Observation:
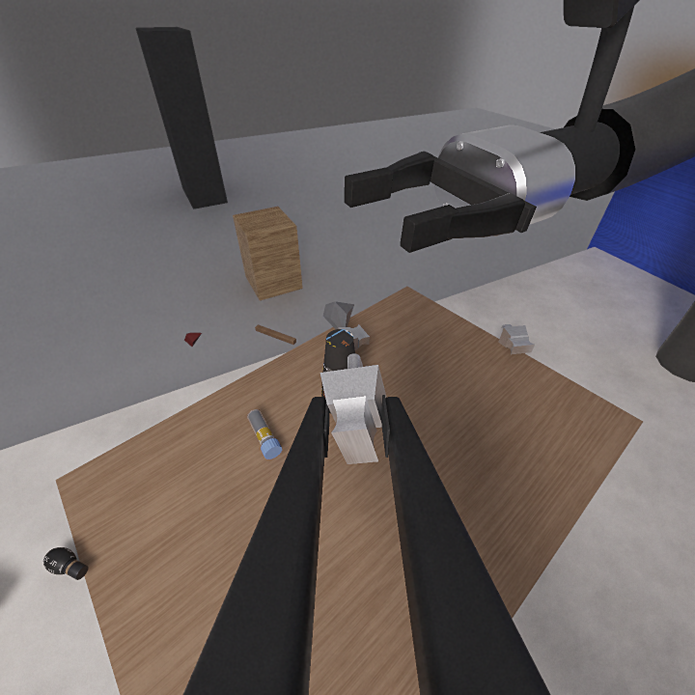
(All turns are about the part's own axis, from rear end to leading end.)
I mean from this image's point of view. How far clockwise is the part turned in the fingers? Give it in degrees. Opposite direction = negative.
-13
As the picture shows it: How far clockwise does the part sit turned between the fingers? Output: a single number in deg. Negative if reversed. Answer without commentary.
-13
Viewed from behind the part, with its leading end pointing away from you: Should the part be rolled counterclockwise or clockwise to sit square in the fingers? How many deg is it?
clockwise, 13°
